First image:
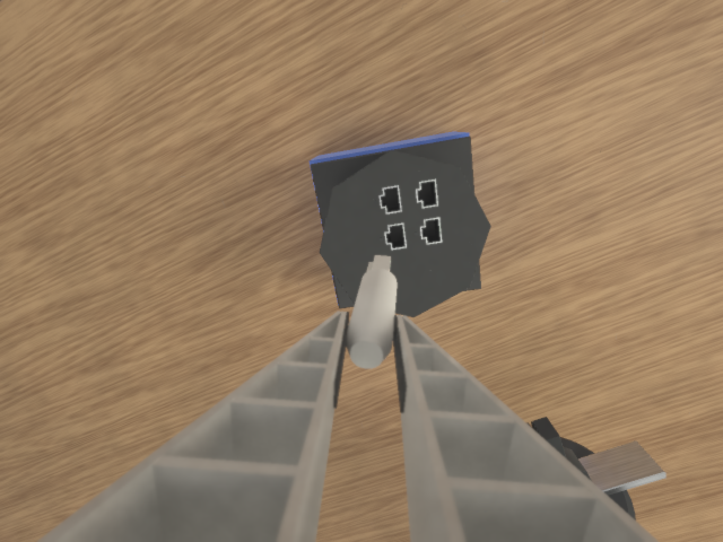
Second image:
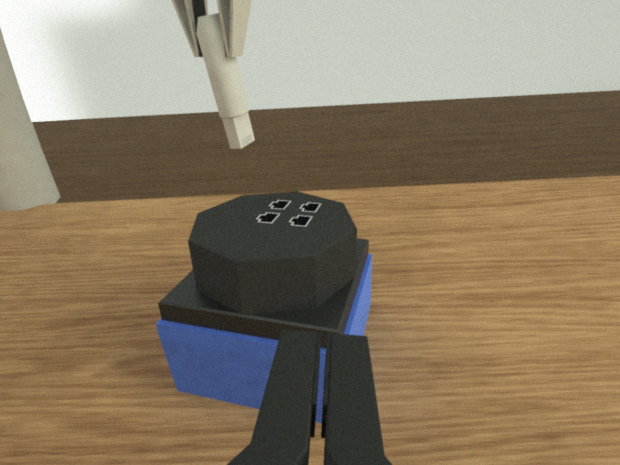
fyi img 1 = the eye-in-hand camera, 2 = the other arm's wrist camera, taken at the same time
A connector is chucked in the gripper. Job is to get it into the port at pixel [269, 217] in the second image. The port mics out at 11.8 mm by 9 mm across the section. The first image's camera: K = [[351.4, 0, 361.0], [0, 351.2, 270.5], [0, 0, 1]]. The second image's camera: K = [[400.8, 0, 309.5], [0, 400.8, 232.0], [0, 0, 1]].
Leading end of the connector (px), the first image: [382, 268]
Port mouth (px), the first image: [397, 236]
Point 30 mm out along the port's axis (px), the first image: [401, 250]
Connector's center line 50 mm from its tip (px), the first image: [369, 340]
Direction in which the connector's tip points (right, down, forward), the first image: [0.13, -0.42, 0.90]
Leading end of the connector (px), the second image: [242, 144]
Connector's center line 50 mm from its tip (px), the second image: [213, 32]
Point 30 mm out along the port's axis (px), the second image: [264, 163]
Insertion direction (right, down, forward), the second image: [0.03, 0.90, 0.44]
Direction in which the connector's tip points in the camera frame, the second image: [0.17, 0.85, 0.50]
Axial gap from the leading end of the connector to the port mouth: 40 mm
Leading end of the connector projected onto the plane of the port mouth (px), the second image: [250, 218]
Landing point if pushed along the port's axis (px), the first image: [380, 246]
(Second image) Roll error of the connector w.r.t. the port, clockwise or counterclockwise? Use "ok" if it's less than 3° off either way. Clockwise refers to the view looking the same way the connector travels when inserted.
Clockwise
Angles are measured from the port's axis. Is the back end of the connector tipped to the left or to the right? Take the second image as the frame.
left
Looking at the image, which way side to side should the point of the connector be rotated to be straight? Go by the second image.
Left
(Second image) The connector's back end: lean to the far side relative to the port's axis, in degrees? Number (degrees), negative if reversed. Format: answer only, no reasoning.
-3
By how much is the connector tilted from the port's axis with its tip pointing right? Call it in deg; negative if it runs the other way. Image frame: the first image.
5
